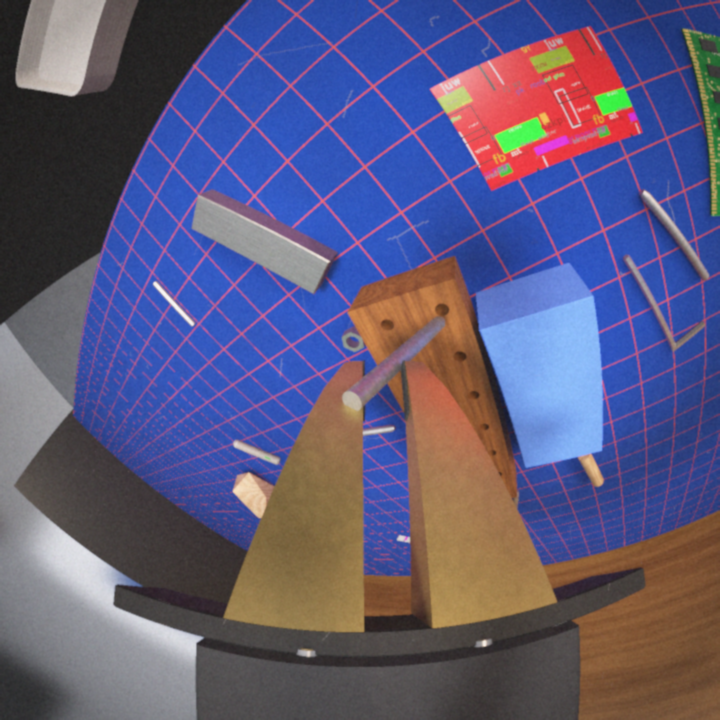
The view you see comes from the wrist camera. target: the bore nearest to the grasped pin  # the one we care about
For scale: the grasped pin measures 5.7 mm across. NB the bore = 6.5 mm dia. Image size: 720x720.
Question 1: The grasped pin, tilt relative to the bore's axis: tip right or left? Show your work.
Tip at [441, 320]
50 mm back along its center line: [387, 369]
If it were straight, that would be at [431, 407]
The difference has a component of 47.6 px left
At about 3.32 px/mm, that's 47.6 / 3.32 = 14.3 mm
Its tail end leans asin(14.3 / 50) = 17° that way, so its tip points right
Answer: Right
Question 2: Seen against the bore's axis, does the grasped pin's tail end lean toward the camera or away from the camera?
Toward
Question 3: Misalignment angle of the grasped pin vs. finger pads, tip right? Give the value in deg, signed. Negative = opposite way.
32
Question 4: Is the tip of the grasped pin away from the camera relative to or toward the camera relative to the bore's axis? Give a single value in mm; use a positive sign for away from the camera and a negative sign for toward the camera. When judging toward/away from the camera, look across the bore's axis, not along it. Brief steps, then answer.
Tip at [441, 320], bore at [442, 309]
Gap along the axis ≈ 10.4 mm
Pushed straight in, it lands at [442, 308]
Its miss has a component of 1.1 px toward the camera
Scale that way ≈ 1.92 px/mm
Offset = 1.1 / 1.92 = 0.6 mm
Answer: -0.6
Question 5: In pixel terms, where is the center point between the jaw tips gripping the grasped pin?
[383, 365]
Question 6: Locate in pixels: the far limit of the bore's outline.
[441, 315]
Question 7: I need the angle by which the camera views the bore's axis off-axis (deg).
30 degrees
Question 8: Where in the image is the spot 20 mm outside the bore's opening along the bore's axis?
[439, 334]
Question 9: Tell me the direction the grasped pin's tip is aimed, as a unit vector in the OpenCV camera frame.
[0.52, -0.39, 0.76]
